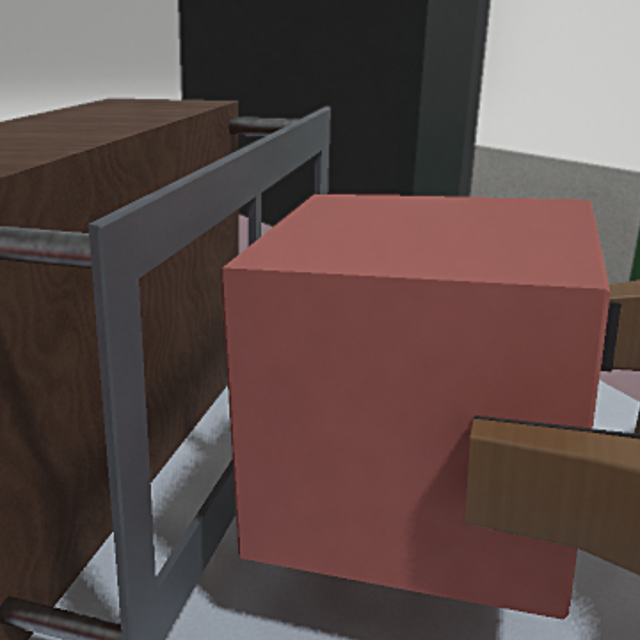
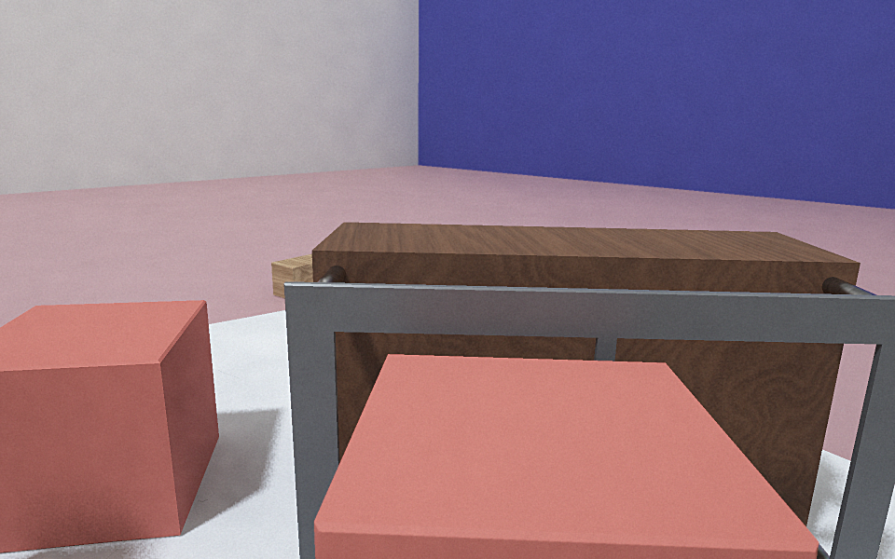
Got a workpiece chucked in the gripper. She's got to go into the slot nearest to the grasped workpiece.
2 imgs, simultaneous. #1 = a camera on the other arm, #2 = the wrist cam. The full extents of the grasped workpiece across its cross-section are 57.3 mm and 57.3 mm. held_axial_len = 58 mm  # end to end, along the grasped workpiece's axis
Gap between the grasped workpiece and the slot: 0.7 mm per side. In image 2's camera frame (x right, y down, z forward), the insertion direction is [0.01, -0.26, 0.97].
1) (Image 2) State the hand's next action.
Tilt the workpiece's back end 3° away from the viewer, pivoting on its leading end. Shift the workpiece 12.4 mm to the left and 1.9 mm toward the viewer. Then guide it straight in.
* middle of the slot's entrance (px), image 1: (210, 375)
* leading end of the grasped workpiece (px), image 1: (277, 359)
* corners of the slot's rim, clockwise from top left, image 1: (138, 278), (255, 196), (255, 434), (156, 591)
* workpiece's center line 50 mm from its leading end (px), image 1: (536, 384)
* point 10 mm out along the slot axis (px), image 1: (259, 382)
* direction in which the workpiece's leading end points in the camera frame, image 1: [-0.94, -0.08, 0.34]
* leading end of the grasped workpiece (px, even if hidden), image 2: (519, 481)
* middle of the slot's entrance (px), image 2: (462, 451)
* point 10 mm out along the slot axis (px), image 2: (462, 477)
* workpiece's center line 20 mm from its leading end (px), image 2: (526, 541)
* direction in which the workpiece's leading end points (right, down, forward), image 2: [0.04, -0.21, 0.98]
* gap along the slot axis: 10.0 mm
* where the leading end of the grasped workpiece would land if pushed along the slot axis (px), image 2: (515, 455)
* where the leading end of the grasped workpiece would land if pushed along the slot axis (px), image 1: (231, 353)
